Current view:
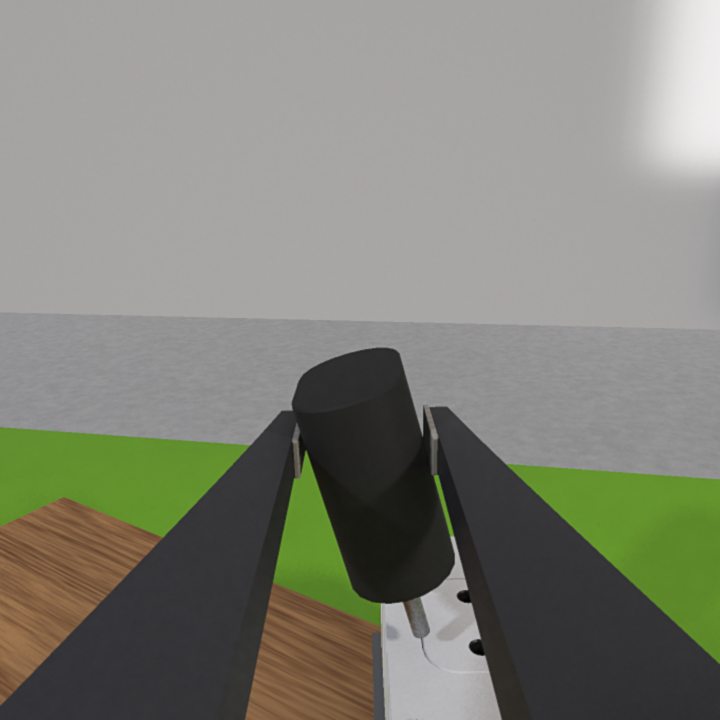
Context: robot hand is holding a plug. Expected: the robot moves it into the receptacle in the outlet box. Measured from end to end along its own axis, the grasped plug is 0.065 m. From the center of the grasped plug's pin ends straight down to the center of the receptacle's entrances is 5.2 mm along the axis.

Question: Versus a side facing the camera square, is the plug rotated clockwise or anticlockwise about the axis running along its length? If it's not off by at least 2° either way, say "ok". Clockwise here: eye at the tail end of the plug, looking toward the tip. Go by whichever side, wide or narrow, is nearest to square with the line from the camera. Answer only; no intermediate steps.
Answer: Clockwise
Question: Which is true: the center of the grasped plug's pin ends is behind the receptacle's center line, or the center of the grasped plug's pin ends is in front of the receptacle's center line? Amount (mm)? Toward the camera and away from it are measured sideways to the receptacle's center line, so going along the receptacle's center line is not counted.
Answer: In front, 3 mm
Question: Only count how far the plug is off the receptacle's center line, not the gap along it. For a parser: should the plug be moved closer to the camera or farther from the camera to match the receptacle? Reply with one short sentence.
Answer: It should be moved farther from the camera.
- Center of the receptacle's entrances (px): (473, 620)
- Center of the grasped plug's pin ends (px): (418, 607)
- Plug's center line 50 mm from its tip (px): (364, 432)
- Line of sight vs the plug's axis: 52°
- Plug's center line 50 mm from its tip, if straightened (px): (418, 425)
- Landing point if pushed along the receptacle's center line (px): (418, 624)
